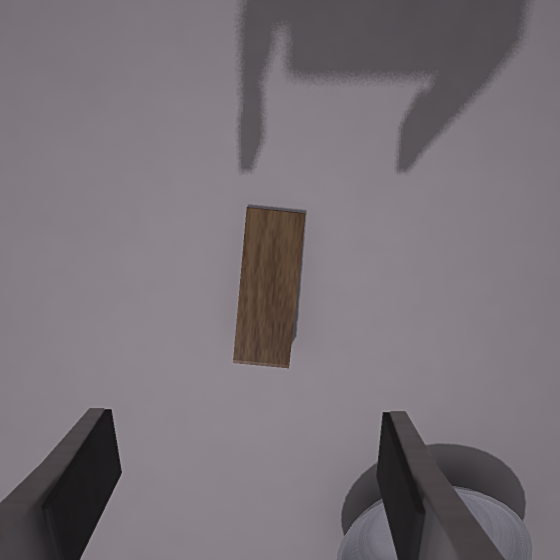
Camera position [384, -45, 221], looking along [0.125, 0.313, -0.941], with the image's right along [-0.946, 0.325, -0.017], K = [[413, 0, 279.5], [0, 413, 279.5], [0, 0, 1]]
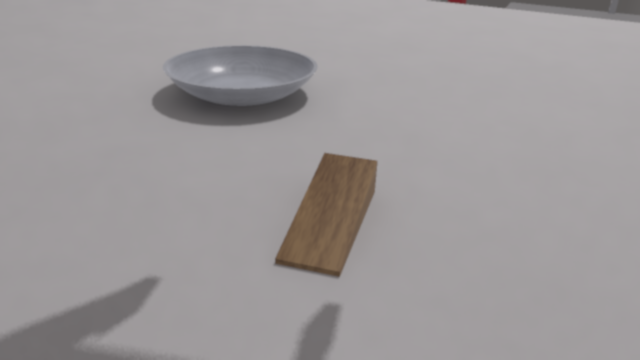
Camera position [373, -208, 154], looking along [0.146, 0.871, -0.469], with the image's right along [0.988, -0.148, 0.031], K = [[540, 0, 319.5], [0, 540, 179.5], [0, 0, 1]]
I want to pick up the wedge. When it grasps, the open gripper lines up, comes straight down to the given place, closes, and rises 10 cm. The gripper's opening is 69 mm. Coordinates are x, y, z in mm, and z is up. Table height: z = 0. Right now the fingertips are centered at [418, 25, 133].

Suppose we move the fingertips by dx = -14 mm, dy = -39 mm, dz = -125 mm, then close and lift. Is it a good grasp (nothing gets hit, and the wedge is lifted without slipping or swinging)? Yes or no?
No
